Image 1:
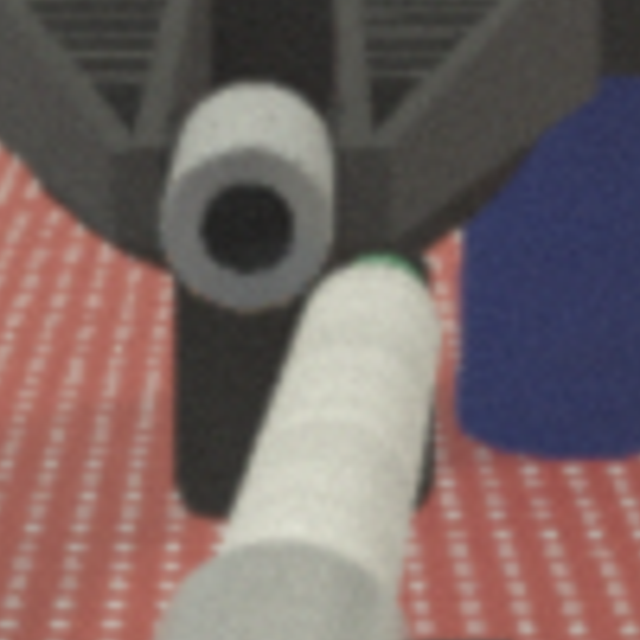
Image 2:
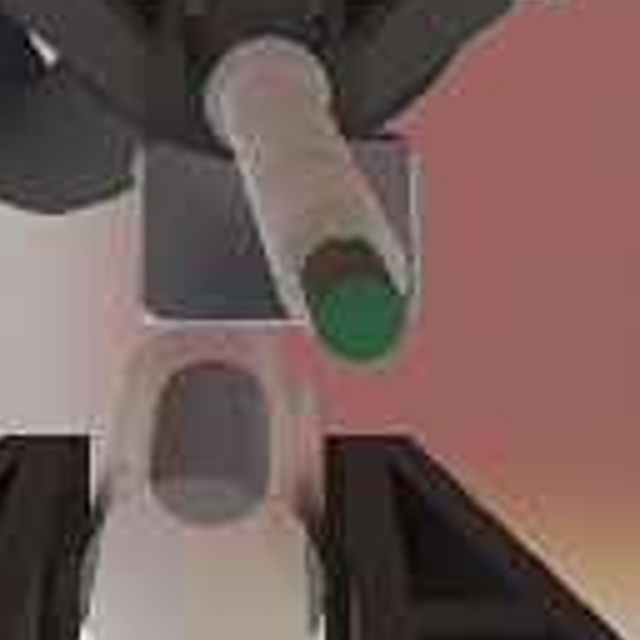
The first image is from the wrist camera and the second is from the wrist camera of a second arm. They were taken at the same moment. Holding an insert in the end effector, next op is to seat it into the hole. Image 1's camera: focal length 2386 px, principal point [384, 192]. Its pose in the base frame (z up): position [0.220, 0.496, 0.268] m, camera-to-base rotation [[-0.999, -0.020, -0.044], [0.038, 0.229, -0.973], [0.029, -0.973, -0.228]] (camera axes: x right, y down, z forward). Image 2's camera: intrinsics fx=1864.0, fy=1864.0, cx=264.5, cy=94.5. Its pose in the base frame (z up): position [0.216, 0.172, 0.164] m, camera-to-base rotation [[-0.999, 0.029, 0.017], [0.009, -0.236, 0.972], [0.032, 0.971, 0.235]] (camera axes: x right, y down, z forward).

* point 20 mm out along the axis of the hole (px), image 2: [219, 314]
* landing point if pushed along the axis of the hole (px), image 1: [378, 266]
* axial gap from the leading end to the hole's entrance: 9.4 mm
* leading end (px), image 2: [361, 320]
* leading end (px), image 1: [381, 297]
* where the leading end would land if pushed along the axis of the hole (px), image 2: [367, 367]
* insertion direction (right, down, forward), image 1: [-0.03, -0.24, 0.97]
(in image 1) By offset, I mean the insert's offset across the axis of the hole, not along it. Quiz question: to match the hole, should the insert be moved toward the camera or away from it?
Toward it
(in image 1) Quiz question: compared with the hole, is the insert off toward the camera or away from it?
Away from it
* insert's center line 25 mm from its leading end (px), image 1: [356, 393]
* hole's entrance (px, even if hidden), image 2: [213, 412]
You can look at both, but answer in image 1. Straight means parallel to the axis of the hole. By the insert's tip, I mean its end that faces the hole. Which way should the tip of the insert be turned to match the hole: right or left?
Left
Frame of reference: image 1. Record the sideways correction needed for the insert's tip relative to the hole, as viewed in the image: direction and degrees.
Left, 6°
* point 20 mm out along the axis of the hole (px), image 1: [240, 293]
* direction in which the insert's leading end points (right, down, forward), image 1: [0.07, -0.23, 0.97]
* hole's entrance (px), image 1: [247, 228]
